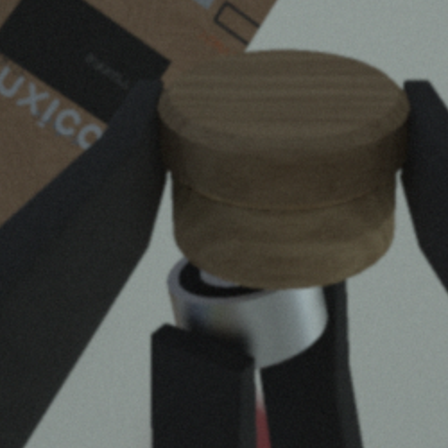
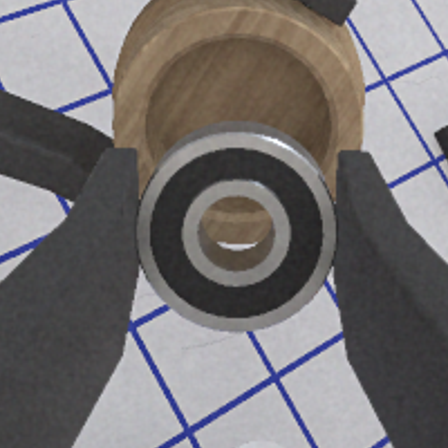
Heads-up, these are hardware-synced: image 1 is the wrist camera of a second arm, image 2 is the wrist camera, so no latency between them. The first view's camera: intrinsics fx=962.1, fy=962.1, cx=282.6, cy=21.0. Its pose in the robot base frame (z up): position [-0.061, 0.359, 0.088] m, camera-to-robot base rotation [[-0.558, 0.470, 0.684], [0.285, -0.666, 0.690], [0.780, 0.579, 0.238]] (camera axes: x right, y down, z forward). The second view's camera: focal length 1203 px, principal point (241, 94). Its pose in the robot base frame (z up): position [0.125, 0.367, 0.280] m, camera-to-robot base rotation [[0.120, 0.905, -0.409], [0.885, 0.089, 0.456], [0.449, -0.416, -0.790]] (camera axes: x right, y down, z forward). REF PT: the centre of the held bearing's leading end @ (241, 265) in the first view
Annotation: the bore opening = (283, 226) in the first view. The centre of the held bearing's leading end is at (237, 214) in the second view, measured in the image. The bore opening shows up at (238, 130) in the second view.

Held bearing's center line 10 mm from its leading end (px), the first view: (251, 318)
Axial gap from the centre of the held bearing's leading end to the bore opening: 10.1 mm
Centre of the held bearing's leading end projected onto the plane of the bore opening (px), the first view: (240, 212)
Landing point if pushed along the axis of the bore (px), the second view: (237, 186)

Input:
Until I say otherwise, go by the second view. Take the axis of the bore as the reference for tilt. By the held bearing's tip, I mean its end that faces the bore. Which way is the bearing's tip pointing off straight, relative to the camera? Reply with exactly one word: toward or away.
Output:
away

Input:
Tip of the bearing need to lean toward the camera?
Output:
Yes
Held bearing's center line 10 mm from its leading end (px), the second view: (236, 230)
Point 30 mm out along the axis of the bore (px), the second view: (237, 215)

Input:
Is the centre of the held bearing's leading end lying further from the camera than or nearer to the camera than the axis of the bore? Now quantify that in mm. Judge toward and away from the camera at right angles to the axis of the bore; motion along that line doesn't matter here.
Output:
8.4 mm further

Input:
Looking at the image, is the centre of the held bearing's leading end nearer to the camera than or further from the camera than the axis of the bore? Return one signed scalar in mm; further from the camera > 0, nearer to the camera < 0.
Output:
8.4
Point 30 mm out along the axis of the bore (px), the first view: (283, 380)

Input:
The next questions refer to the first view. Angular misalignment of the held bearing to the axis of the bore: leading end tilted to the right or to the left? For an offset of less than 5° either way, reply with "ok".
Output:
Left
